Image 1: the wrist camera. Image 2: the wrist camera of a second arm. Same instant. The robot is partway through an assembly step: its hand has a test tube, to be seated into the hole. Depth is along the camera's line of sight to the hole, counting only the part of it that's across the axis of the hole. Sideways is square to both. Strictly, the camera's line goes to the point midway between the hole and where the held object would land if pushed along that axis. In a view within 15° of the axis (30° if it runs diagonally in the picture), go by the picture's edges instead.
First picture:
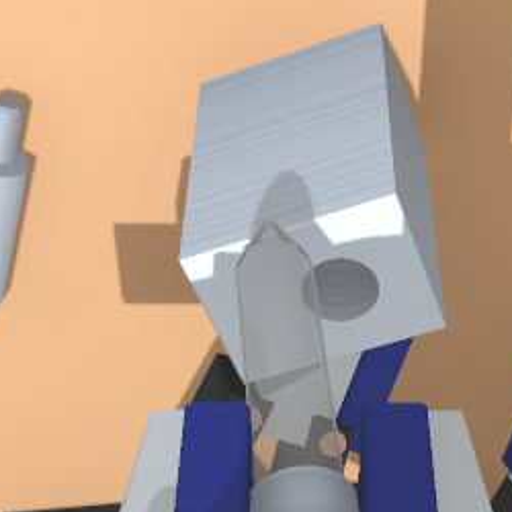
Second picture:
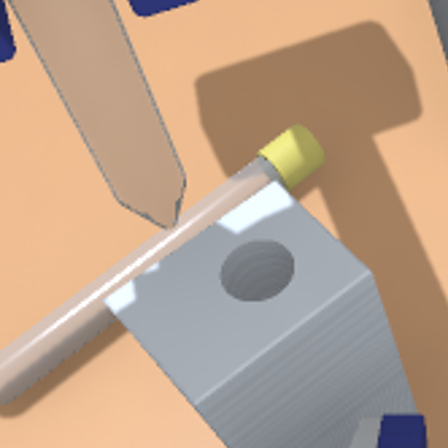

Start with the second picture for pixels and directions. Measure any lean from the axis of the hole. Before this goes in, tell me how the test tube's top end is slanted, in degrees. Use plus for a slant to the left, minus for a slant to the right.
-5°
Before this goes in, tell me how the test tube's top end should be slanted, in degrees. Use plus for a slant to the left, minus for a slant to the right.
+5°
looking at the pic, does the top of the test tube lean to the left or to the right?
right
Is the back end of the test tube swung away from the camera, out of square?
No
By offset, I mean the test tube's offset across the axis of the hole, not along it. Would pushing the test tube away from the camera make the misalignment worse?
Yes
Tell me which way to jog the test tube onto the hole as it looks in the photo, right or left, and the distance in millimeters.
Right, 7.6 millimeters
